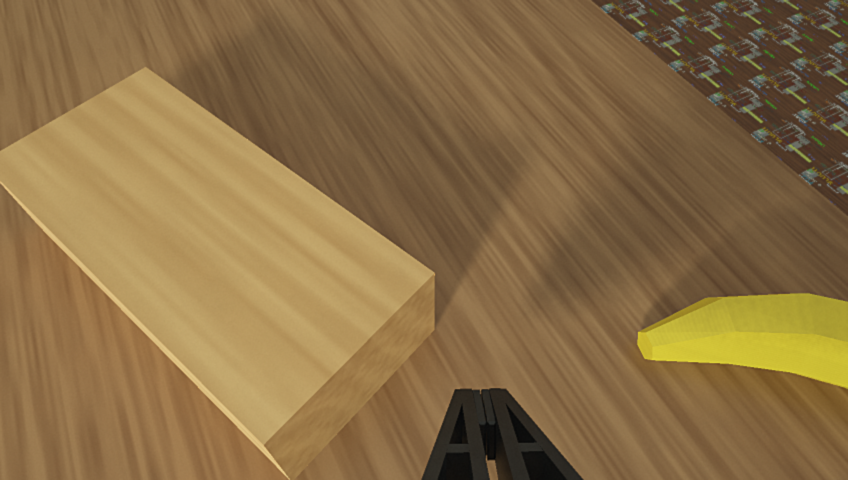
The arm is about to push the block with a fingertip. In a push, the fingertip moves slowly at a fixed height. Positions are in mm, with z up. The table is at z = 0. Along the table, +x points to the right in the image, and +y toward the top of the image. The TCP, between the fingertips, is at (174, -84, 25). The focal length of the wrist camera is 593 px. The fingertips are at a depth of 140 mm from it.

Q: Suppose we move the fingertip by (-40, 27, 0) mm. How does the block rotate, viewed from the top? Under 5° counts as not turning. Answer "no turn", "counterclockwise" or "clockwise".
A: no turn
